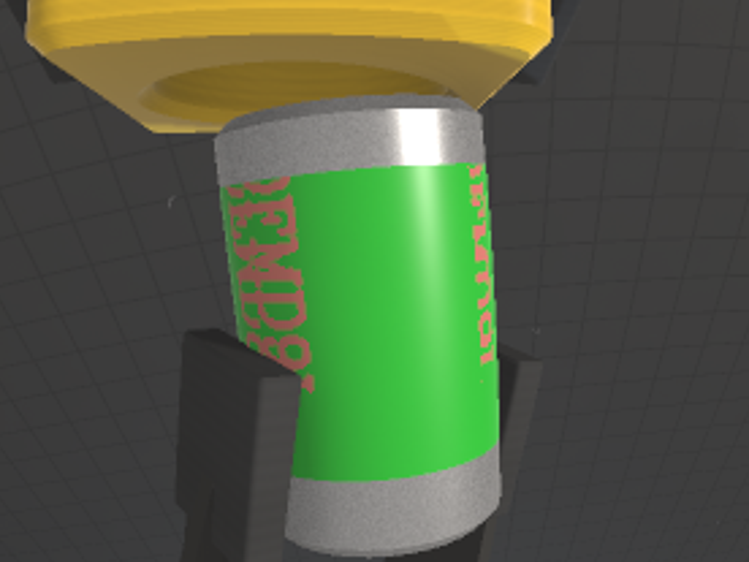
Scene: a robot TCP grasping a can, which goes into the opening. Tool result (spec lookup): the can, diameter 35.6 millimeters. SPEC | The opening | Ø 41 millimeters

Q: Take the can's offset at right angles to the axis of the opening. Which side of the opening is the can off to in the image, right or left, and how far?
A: Right, 6.3 mm

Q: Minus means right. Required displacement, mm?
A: 6.3 mm

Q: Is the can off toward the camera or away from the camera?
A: toward the camera

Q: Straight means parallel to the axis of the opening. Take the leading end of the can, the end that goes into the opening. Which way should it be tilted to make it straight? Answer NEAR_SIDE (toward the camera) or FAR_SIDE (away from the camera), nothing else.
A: FAR_SIDE

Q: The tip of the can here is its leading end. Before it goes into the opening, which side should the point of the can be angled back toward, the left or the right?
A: It should be angled back toward the right.
